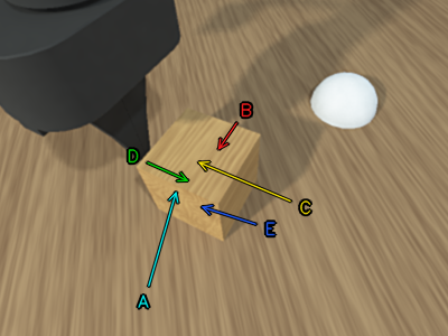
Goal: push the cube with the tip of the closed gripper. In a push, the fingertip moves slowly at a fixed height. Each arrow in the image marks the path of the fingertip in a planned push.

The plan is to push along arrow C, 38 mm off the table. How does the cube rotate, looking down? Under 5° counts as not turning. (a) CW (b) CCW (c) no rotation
c
